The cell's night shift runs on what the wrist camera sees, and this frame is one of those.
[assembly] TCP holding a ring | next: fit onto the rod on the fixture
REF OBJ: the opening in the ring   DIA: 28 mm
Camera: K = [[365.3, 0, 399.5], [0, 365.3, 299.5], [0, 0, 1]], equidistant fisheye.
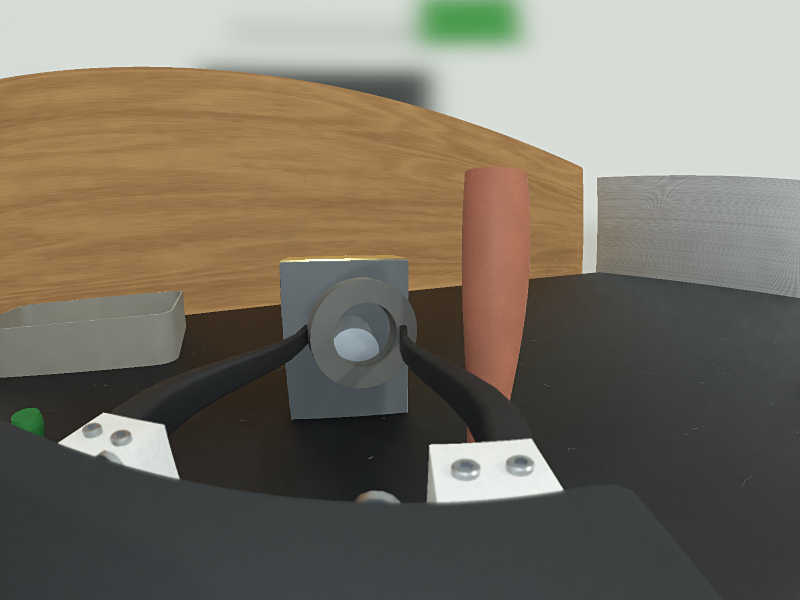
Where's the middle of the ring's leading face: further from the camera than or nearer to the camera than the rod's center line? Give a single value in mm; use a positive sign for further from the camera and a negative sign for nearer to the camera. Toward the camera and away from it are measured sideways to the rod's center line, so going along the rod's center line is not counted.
-10
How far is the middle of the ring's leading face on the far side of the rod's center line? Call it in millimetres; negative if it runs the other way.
-10
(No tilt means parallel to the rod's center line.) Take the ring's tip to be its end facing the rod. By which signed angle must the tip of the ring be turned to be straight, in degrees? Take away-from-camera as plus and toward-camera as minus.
+3.1°
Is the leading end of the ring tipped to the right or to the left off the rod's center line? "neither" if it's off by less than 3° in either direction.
Left
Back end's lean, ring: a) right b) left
a
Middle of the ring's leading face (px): (360, 331)
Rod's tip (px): (354, 352)
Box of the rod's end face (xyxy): [329, 328, 379, 375]
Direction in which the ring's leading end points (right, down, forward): [-0.39, -0.15, 0.91]
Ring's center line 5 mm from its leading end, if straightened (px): (361, 333)
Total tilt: 11.7°
